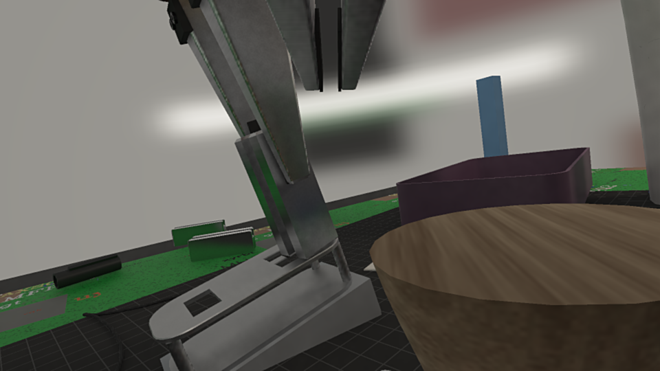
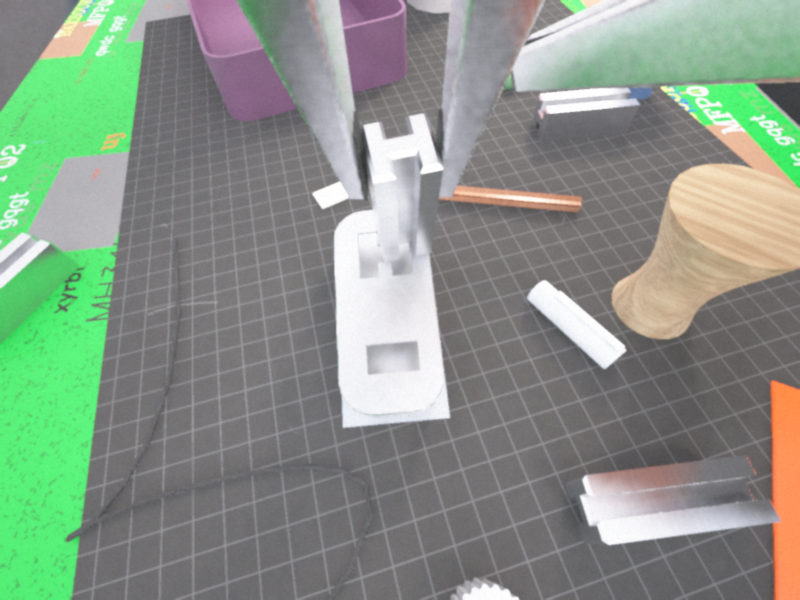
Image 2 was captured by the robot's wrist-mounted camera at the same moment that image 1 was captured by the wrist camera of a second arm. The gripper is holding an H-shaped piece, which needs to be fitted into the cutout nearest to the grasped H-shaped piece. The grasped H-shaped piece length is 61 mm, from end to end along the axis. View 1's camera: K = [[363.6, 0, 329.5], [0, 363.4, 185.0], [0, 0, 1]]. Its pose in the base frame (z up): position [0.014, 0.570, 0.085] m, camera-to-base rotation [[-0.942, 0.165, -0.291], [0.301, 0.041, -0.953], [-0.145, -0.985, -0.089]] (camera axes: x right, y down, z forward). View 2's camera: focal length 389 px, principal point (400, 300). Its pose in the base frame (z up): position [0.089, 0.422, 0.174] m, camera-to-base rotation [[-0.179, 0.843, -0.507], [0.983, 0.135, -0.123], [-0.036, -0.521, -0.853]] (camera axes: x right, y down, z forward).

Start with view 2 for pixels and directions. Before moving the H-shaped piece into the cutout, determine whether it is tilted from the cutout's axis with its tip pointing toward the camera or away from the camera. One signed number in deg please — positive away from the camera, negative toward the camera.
2

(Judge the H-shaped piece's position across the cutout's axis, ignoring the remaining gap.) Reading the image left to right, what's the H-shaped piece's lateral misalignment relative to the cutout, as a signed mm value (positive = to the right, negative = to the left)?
+8.6 mm

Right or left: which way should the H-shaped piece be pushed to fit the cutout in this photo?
It should be pushed to the left.

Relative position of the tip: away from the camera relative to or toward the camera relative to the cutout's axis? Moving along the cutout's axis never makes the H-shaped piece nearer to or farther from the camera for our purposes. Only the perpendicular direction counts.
away

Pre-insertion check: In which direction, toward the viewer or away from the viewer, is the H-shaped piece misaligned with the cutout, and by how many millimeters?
Away from the viewer, 6.6 mm

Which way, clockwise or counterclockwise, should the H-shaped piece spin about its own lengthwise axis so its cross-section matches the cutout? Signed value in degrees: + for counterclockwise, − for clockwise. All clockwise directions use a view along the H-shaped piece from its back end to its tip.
-8

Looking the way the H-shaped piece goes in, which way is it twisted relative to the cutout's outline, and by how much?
Counterclockwise, 8°

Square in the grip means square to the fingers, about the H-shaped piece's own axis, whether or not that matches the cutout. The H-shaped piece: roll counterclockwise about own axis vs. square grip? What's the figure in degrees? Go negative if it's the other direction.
12
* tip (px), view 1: (310, 247)
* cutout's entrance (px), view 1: (291, 251)
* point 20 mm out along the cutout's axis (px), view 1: (277, 215)
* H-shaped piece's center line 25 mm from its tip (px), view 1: (291, 201)
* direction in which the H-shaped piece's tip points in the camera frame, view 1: [0.34, 0.92, 0.21]
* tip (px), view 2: (402, 237)
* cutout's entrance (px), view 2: (384, 252)
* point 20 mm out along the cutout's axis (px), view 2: (381, 229)
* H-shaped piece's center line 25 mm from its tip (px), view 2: (402, 208)
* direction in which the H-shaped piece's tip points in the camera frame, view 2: [0.02, 0.30, 0.95]
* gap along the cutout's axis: 0.4 mm
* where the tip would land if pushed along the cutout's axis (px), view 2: (402, 237)
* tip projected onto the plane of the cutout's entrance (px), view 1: (310, 248)

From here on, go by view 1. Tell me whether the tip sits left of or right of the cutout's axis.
right

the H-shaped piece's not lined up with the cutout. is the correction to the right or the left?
to the left

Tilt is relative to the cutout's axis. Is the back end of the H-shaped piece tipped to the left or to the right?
left

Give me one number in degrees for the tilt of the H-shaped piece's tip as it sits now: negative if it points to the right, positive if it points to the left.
-2°
